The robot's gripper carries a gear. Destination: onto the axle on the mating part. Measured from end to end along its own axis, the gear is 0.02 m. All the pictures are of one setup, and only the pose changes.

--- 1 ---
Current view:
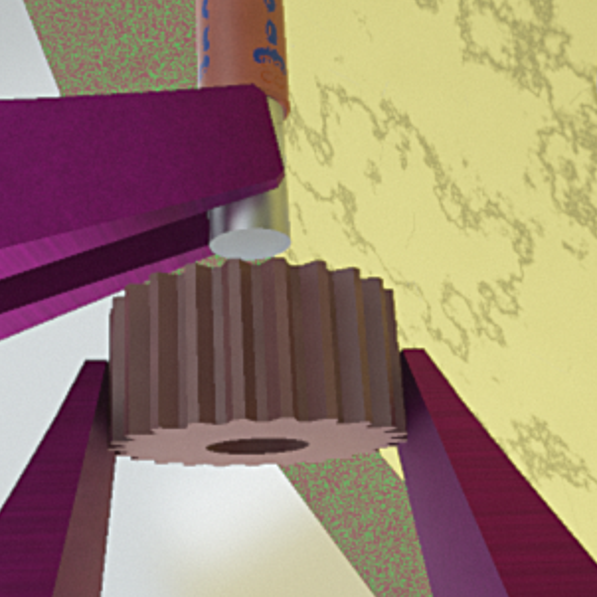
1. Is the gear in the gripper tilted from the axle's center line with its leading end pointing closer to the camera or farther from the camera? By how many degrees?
0°
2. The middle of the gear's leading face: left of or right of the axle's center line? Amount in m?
left, 0.0002 m
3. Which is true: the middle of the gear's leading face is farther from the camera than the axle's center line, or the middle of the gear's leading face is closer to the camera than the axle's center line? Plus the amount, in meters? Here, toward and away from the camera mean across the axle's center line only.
closer, 0.0008 m
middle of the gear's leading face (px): [251, 309]
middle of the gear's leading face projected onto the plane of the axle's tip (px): [248, 242]

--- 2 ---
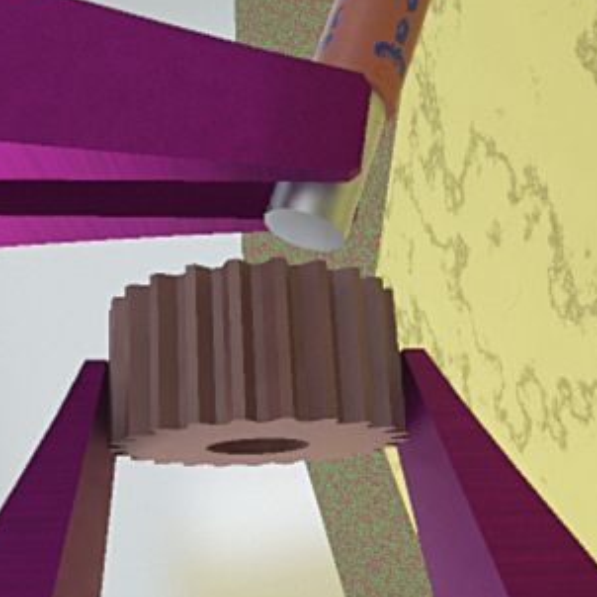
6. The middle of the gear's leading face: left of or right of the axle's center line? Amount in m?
left, 0.0035 m
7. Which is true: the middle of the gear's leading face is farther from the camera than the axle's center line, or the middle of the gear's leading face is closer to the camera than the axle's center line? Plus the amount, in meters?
farther, 0.0039 m
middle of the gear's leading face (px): [251, 309]
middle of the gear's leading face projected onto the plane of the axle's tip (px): [278, 232]

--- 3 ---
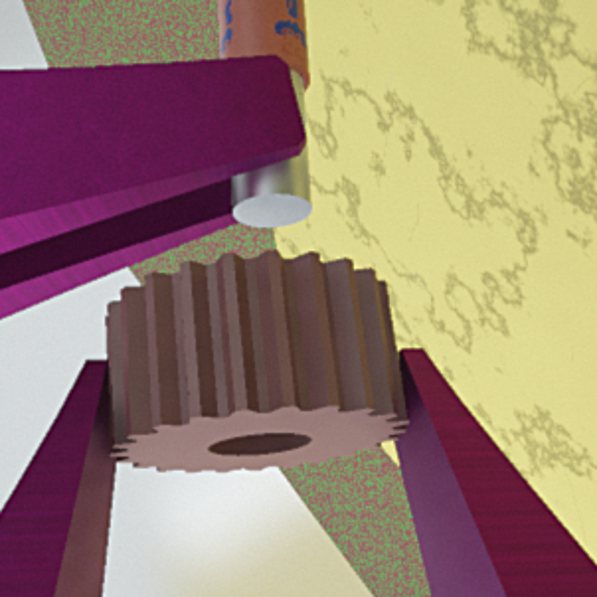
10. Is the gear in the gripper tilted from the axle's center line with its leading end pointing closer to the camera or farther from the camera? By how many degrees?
farther, 3°
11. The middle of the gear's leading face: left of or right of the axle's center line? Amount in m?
left, 0.0046 m
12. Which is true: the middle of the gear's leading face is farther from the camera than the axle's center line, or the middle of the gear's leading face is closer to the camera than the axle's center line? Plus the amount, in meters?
closer, 0.0025 m
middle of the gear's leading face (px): [246, 310]
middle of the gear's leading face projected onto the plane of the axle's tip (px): [242, 206]

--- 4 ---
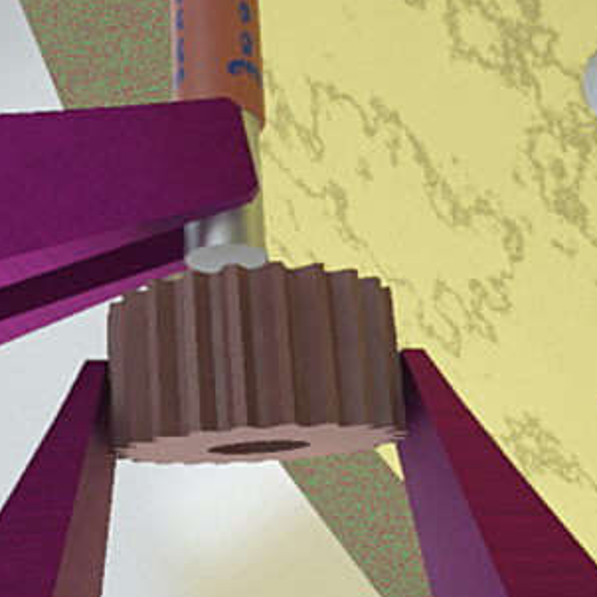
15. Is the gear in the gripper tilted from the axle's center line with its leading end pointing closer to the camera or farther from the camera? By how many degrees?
closer, 1°
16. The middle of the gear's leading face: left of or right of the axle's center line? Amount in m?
right, 0.0031 m
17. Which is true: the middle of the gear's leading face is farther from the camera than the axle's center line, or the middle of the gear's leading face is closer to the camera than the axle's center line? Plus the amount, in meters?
closer, 0.0011 m
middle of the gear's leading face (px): [249, 309]
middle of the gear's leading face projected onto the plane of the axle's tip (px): [246, 255]

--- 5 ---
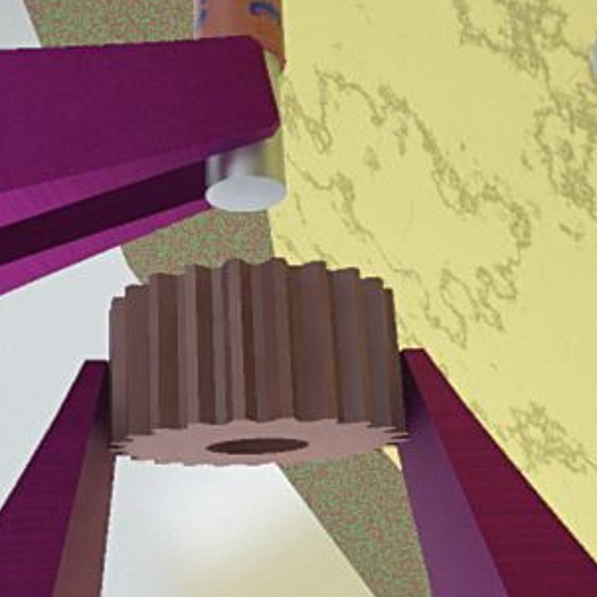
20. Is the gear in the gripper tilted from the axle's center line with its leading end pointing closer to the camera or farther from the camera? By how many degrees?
0°
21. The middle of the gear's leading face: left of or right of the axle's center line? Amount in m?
0.0000 m
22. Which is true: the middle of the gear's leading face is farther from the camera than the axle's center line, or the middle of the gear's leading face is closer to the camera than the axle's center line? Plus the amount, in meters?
0.0000 m
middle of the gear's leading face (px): [251, 309]
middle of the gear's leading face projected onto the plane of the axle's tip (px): [246, 194]

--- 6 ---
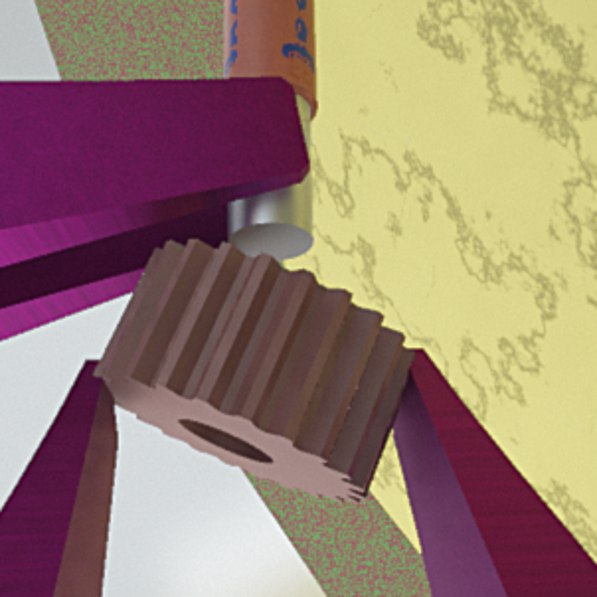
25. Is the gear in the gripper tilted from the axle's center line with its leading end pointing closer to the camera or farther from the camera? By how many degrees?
closer, 2°
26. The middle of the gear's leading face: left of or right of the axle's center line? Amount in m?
right, 0.0013 m
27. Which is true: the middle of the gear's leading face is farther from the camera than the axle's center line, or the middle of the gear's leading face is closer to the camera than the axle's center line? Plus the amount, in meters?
farther, 0.0060 m
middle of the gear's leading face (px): [280, 315]
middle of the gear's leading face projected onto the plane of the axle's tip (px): [279, 260]

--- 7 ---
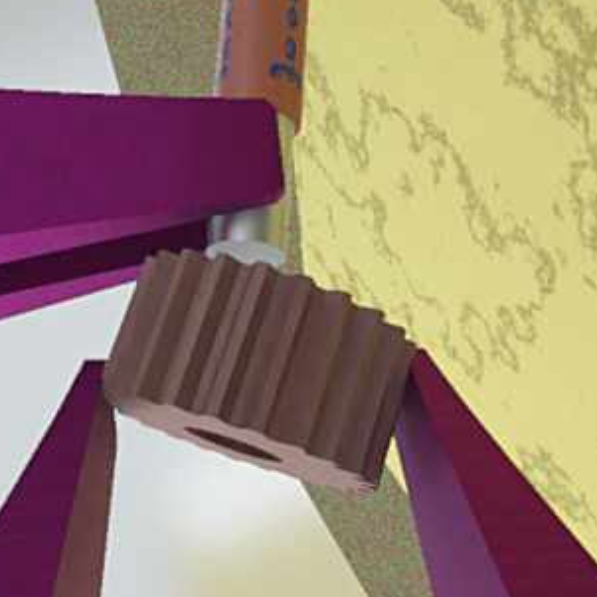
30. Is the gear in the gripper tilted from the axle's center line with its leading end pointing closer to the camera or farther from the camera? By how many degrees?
closer, 1°
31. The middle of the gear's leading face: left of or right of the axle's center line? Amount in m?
right, 0.0053 m
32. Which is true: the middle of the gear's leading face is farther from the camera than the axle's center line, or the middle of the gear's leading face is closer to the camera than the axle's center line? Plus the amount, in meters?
closer, 0.0042 m
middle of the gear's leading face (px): [277, 313]
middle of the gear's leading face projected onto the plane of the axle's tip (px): [281, 247]
